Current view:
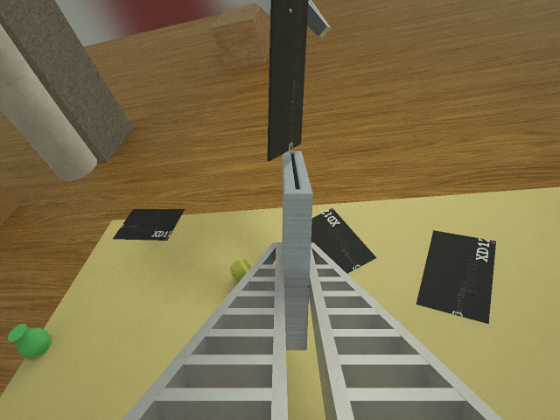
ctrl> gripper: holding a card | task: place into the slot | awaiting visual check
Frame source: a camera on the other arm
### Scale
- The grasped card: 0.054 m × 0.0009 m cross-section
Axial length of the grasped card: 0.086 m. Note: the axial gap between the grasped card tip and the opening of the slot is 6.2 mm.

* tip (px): (287, 151)
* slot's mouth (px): (294, 167)
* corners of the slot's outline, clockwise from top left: (290, 152), (293, 152), (300, 188), (295, 188)
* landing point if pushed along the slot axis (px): (287, 166)
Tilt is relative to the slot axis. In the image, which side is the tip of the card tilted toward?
Left
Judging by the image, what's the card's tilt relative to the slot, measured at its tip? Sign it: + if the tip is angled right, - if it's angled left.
-2°
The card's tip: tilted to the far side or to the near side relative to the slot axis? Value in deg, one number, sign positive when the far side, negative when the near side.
-5
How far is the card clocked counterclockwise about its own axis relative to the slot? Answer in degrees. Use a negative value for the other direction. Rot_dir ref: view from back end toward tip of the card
-14
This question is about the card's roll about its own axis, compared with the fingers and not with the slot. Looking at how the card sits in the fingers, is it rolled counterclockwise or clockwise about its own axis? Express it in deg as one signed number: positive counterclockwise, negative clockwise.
16
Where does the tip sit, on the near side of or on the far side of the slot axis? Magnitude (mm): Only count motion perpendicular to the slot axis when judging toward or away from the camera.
far side, 1.3 mm
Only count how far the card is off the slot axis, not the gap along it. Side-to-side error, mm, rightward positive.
-3.1 mm
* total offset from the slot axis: 3.3 mm
